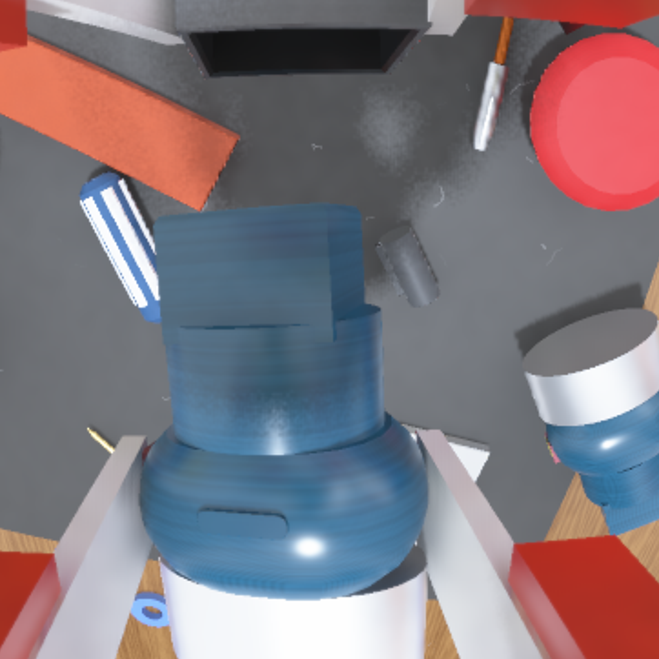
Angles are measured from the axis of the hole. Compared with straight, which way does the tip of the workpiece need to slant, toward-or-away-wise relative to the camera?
Toward the camera

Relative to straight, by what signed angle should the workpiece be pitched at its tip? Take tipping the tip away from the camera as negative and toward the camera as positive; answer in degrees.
+2°

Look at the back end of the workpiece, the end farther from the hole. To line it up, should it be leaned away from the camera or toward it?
Away

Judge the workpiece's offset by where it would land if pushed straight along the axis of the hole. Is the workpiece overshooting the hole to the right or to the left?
left

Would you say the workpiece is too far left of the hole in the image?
Yes

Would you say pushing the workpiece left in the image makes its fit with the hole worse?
Yes

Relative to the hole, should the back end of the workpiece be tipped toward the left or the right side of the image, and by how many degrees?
Toward the left side, 2 degrees

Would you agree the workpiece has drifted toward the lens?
No
